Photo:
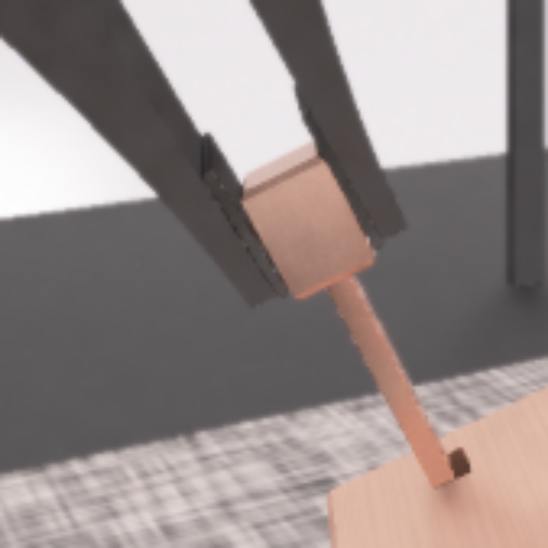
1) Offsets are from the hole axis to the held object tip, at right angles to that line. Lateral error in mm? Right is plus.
-2 mm
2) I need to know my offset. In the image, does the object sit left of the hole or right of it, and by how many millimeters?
Left of it, 2 mm
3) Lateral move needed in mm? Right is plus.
2 mm
